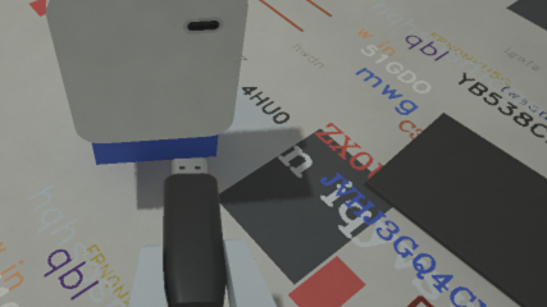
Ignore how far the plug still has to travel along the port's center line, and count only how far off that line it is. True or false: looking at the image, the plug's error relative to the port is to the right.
False
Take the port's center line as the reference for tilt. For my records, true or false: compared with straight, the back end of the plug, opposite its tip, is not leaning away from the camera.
True
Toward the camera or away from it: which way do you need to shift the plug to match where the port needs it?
Toward
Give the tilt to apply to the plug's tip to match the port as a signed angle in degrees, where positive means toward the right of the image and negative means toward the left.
-3°
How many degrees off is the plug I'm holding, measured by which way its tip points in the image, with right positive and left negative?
3°
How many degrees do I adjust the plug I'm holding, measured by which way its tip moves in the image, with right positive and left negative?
-3°
